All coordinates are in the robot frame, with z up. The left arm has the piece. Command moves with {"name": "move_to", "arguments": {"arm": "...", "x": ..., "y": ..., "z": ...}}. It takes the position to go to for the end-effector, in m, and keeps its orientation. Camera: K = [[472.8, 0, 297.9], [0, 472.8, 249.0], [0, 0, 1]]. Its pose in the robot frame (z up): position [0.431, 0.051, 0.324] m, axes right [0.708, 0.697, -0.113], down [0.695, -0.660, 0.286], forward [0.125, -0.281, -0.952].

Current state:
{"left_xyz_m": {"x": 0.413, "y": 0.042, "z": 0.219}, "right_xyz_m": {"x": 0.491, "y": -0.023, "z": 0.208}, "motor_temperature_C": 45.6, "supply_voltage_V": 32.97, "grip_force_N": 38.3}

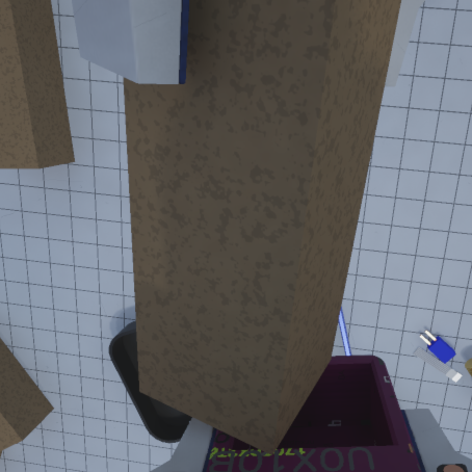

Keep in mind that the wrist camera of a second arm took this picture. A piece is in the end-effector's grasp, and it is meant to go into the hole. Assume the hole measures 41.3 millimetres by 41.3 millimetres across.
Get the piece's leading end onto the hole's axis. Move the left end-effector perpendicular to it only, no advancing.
{"name": "move_to", "arguments": {"arm": "left", "x": 0.427, "y": 0.057, "z": 0.219}}
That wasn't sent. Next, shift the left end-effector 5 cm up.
{"name": "move_to", "arguments": {"arm": "left", "x": 0.413, "y": 0.042, "z": 0.269}}
